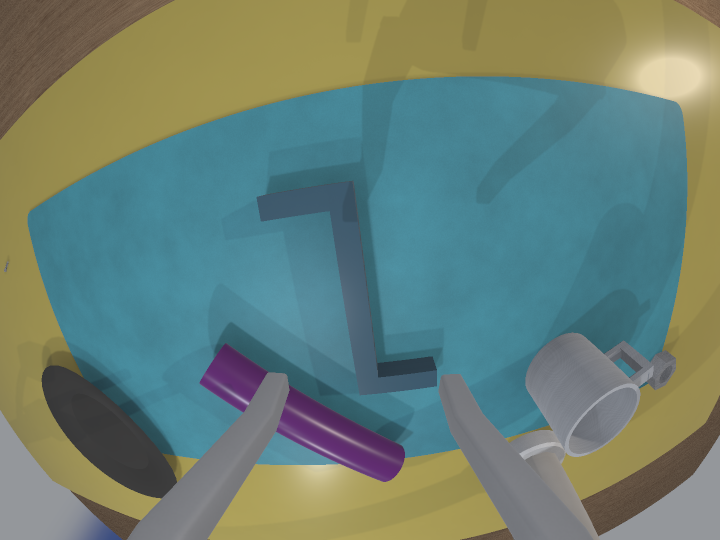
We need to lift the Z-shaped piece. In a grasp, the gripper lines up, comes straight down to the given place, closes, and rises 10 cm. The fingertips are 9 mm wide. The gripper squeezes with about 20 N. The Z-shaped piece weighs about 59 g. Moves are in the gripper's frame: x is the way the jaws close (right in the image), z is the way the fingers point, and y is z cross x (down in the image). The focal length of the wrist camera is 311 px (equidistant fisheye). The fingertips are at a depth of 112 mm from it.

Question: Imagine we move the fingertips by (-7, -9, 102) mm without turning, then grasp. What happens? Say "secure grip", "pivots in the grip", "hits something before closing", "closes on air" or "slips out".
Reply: secure grip

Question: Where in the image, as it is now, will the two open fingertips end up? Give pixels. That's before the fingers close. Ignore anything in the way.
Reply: (310, 275) and (397, 276)
